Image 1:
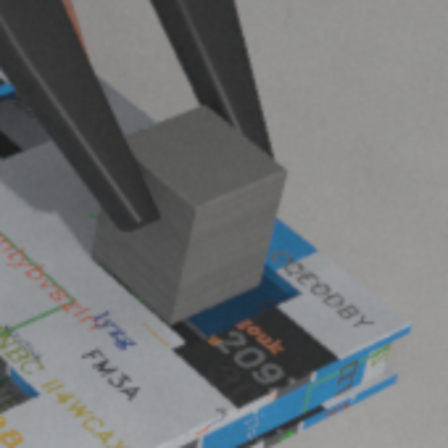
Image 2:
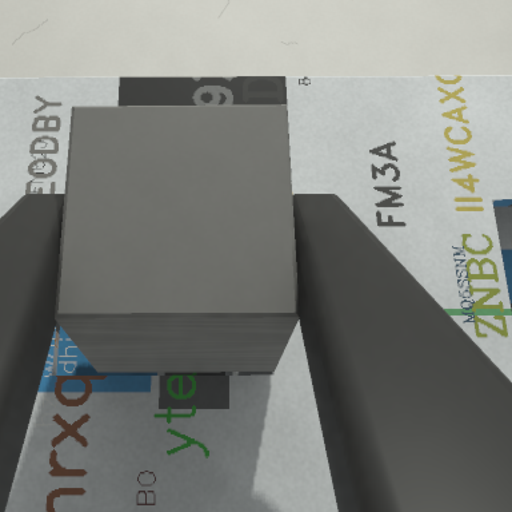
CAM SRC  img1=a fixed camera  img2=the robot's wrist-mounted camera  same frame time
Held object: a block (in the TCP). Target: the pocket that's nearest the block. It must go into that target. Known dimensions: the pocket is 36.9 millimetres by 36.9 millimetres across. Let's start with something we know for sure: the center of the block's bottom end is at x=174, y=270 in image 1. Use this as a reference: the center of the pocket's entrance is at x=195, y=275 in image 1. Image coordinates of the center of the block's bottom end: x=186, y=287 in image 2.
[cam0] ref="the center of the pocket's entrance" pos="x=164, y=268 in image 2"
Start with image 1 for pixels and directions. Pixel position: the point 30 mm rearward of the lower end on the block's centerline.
x=195, y=177
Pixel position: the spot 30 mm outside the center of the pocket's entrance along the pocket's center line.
x=214, y=181
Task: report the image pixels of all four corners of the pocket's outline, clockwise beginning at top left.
x=89, y=257, x=199, y=209, x=303, y=293, x=190, y=346
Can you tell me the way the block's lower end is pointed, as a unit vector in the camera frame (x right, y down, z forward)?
[-0.05, 0.82, 0.57]
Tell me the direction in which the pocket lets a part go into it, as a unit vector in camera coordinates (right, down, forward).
[-0.03, 0.83, 0.56]
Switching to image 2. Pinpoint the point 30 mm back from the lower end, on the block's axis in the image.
x=179, y=223
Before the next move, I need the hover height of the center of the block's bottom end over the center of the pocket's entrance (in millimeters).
0.6 mm
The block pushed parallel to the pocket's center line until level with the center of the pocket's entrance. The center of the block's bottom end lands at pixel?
x=186, y=288
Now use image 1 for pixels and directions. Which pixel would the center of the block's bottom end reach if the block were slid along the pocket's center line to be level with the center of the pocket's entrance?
x=173, y=272
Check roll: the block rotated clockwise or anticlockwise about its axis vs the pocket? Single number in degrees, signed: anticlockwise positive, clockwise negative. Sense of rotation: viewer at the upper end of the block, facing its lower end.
0
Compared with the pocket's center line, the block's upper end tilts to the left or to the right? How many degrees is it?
Right, 1°
